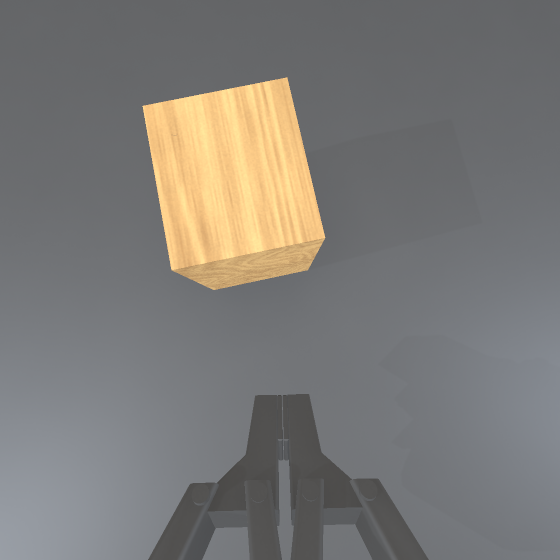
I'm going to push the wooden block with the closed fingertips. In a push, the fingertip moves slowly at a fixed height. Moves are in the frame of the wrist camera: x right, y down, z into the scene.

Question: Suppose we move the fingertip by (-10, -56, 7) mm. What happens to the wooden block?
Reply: It slides along with almost no turn.

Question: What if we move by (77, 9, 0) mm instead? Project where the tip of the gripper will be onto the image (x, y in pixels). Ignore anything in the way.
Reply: (503, 431)

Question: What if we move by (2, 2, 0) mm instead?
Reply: (286, 410)
